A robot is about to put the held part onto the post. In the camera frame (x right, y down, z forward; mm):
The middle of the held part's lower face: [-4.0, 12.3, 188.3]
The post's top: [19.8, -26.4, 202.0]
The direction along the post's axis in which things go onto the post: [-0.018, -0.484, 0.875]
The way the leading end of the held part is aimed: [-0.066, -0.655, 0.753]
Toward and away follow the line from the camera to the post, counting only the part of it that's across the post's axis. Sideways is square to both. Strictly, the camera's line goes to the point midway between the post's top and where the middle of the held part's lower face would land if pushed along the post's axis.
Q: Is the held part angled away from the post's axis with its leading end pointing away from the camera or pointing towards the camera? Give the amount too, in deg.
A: 12.3° towards
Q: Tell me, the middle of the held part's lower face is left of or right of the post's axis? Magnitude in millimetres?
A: 27.5 mm left
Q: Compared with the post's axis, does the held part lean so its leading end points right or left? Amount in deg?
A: 1.3° left
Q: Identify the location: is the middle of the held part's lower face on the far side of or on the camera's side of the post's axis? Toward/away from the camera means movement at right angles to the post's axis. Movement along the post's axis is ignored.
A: Far side
